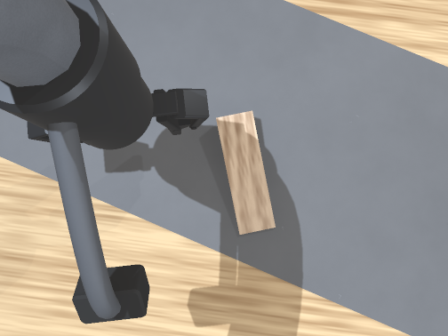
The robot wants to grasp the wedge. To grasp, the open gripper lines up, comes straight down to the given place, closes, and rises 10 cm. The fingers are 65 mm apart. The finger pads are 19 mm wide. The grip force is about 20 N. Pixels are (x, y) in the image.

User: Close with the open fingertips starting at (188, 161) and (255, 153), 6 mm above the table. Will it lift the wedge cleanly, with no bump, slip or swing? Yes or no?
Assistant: No
